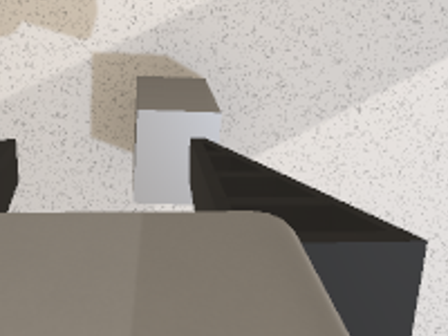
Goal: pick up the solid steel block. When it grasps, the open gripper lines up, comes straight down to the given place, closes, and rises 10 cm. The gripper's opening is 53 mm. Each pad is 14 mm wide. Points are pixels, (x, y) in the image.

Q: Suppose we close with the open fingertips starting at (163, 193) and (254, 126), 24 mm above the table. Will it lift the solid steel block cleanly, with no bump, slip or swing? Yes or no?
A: No
